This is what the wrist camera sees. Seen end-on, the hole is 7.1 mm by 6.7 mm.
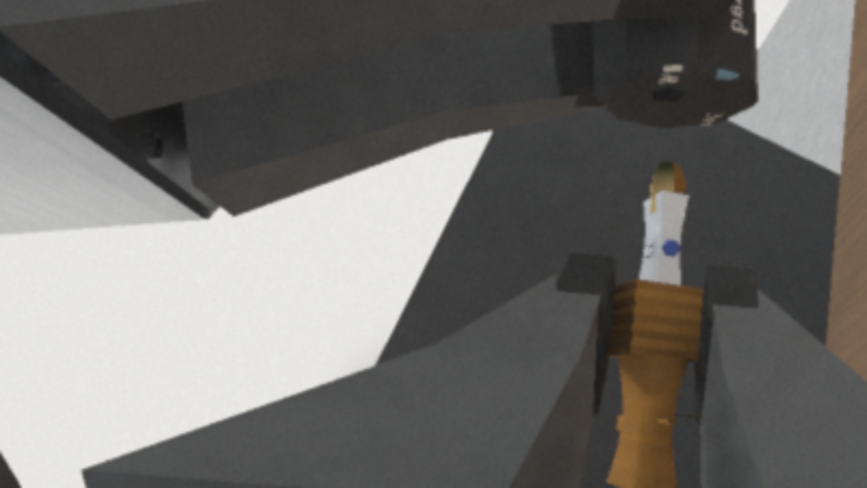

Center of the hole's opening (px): [667, 95]
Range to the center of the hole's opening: 14.4 cm
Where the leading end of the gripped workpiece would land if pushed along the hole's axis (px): [667, 100]
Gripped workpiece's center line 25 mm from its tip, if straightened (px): [671, 298]
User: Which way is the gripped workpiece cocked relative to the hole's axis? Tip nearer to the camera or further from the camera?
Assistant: Further
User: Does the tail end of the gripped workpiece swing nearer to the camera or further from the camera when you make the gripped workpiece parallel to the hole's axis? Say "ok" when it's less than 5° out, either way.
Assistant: ok
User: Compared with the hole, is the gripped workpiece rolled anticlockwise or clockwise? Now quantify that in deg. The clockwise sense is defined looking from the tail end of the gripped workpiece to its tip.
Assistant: Unclear from this view: probably between 20° clockwise and 9° anticlockwise. A closer look or another angle would help.
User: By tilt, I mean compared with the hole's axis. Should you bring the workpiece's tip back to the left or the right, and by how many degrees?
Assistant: The left, 6°
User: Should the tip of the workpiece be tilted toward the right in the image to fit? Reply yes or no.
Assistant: no
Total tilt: 6°
